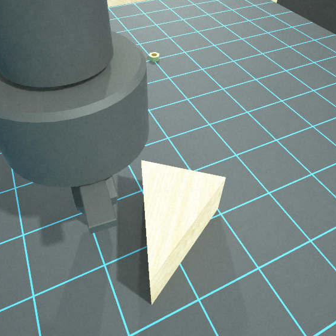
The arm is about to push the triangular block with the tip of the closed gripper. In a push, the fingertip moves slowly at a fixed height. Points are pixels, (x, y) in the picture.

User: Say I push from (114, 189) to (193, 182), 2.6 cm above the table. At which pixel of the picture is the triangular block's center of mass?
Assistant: (172, 215)

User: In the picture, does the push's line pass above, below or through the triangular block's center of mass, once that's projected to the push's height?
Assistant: Above it

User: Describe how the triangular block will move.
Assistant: It slides, and turns clockwise by about 55° (seen from above).
